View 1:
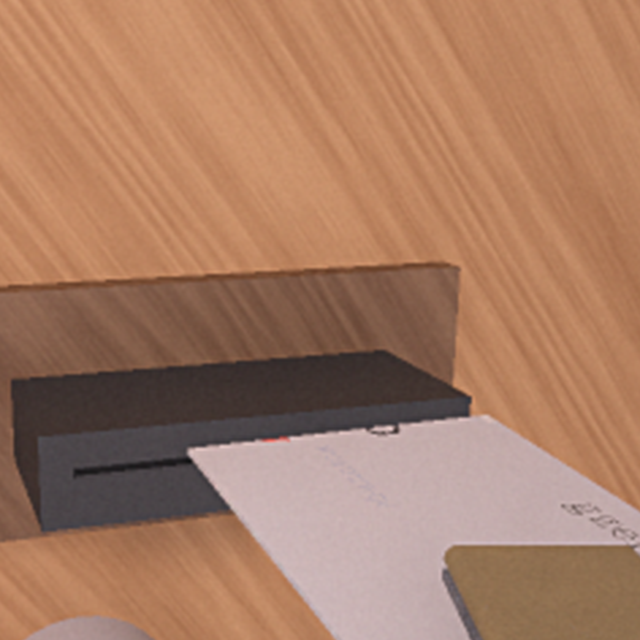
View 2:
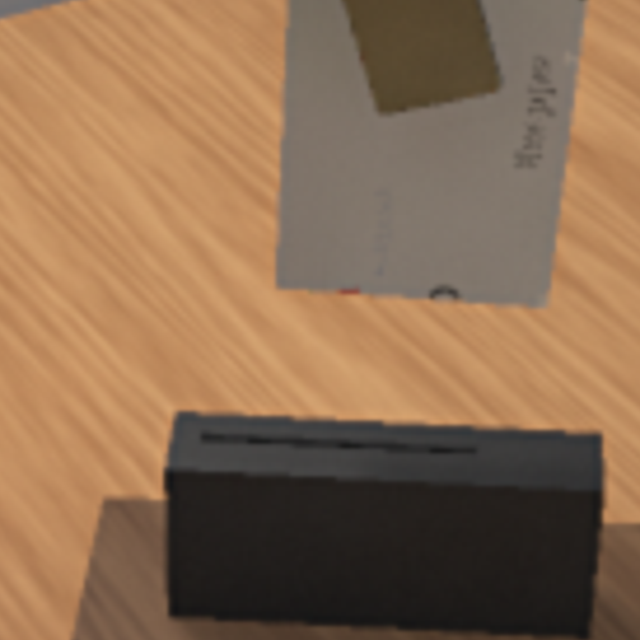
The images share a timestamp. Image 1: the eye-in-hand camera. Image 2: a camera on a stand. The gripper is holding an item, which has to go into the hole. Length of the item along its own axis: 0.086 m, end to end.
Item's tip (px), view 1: (344, 433)
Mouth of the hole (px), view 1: (219, 459)
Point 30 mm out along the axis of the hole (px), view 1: (275, 520)
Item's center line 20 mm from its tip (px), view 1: (402, 482)
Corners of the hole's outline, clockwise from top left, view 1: (82, 470), (347, 442), (347, 448), (82, 476)
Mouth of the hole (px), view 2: (339, 443)
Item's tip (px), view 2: (411, 297)
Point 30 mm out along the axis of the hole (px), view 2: (343, 321)
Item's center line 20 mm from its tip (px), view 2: (418, 217)
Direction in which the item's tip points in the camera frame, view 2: [-0.07, 0.81, 0.58]
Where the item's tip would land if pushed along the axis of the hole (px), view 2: (406, 407)
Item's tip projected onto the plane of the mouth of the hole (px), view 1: (284, 388)
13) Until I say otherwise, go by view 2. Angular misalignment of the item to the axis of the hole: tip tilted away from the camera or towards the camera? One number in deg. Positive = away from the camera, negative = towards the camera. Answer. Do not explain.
4
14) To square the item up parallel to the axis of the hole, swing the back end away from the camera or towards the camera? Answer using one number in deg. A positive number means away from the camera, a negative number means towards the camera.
4
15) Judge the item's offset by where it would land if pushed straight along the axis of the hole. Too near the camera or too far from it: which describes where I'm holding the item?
Too far from it.
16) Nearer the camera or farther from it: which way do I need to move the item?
Nearer the camera.
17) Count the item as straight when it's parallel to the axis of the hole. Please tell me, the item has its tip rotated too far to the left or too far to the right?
Too far to the left.
